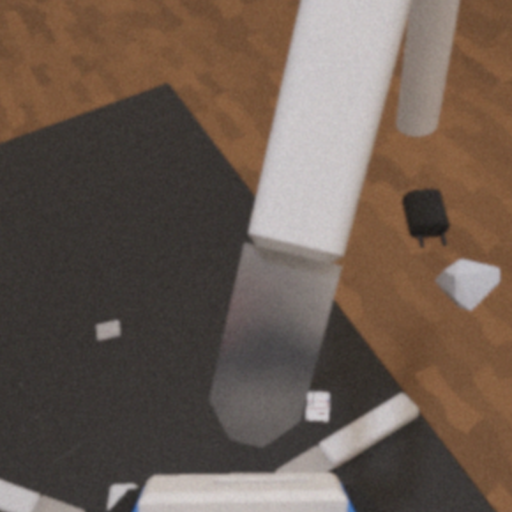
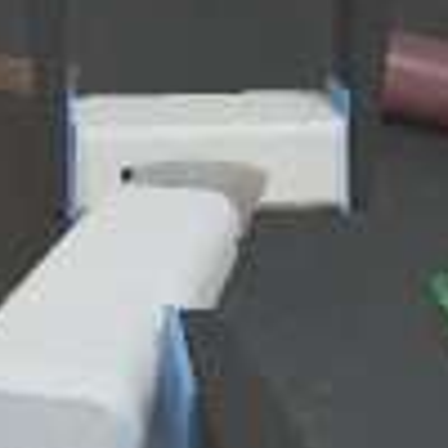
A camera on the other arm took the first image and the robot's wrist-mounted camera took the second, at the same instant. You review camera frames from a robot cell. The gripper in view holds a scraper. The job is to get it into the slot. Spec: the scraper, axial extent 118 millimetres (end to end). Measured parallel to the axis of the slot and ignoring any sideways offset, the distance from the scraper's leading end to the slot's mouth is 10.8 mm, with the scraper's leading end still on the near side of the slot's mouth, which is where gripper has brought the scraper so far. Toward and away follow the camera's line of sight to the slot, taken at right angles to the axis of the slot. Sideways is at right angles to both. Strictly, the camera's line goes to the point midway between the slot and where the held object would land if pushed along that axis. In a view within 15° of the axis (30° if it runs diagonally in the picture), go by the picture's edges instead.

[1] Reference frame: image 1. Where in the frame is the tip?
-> [246, 443]

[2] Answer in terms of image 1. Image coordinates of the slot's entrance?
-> [261, 480]

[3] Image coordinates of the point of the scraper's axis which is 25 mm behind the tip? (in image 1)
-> [273, 335]

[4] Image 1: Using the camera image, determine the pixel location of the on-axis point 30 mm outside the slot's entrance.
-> [260, 355]

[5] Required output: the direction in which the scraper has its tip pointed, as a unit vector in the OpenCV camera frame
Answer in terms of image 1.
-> [-0.23, 0.94, 0.24]

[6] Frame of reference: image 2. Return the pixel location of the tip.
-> [211, 162]

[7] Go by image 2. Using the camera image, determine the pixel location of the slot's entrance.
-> [185, 176]

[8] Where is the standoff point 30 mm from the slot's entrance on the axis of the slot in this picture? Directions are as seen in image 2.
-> [202, 225]

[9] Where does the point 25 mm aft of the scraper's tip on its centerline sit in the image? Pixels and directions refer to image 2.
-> [188, 197]

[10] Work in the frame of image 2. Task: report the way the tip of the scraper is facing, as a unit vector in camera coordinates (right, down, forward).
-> [0.25, -0.17, 0.95]

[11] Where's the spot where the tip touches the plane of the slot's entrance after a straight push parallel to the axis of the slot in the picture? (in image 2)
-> [205, 147]

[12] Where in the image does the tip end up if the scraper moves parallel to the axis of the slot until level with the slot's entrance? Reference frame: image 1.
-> [247, 488]

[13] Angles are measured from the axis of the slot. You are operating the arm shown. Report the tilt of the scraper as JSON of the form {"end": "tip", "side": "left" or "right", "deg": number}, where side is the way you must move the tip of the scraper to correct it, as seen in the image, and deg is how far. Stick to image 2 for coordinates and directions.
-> {"end": "tip", "side": "left", "deg": 13}

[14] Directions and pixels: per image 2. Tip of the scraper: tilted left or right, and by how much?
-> Right by 13°

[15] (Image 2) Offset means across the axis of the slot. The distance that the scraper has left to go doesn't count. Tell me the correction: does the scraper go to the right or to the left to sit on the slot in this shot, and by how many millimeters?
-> To the left, 5 millimeters

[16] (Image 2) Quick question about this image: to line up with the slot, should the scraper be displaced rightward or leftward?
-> It should be displaced leftward.

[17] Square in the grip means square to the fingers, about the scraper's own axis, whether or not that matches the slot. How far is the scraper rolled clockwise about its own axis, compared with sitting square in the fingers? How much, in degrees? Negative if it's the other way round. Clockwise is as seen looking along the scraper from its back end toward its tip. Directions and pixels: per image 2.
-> 1

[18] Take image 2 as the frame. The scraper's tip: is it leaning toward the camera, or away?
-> away

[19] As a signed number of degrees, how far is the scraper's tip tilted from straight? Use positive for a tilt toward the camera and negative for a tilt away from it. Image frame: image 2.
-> -7°

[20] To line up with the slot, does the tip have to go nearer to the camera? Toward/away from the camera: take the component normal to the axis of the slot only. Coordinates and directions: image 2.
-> No

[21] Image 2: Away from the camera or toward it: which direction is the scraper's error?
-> Toward the camera.

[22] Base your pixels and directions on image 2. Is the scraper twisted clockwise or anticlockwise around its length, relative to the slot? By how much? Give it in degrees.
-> 2 degrees clockwise

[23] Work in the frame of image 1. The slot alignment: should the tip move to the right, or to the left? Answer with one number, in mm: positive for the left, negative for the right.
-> -3

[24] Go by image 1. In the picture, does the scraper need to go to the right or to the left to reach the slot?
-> It needs to go to the right.

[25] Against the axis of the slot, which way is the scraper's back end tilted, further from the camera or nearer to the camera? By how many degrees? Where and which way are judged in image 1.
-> 2 degrees nearer
